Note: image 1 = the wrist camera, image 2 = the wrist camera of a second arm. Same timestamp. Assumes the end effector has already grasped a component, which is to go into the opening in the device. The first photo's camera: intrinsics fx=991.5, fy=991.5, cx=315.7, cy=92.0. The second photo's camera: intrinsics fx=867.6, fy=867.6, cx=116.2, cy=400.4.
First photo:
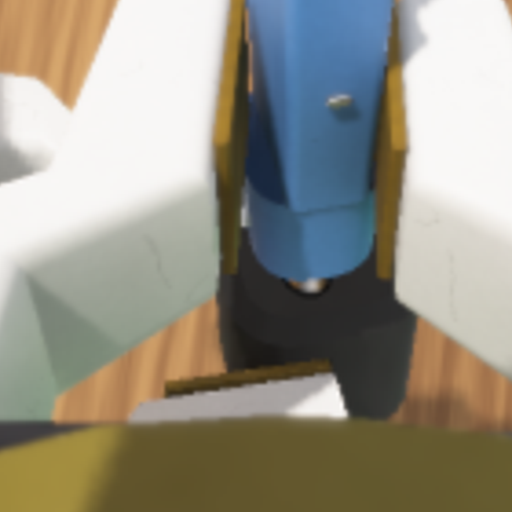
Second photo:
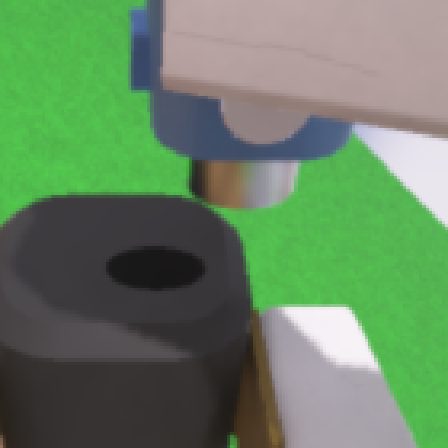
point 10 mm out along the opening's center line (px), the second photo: [159, 175]
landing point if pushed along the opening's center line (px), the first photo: [303, 315]
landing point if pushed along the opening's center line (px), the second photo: [228, 280]
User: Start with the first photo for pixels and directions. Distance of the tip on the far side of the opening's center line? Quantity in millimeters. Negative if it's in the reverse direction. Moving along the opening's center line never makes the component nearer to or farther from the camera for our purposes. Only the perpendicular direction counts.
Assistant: -7
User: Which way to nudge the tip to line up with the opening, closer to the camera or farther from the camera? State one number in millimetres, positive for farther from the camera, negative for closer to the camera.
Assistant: 7
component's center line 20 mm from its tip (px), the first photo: [308, 120]
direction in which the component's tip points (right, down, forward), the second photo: [0.00, 0.66, 0.75]
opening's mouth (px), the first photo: [304, 266]
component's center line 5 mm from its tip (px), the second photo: [246, 135]
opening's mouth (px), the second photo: [155, 268]
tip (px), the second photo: [239, 189]
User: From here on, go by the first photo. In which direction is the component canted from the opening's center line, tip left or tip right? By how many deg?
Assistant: 0°
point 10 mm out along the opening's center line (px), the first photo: [306, 208]
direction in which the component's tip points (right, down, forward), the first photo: [-0.02, 0.74, 0.67]
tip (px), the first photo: [304, 259]
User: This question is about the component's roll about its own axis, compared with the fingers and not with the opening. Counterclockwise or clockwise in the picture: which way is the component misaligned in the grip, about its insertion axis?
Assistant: counterclockwise
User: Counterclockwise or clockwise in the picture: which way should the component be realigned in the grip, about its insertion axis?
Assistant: clockwise
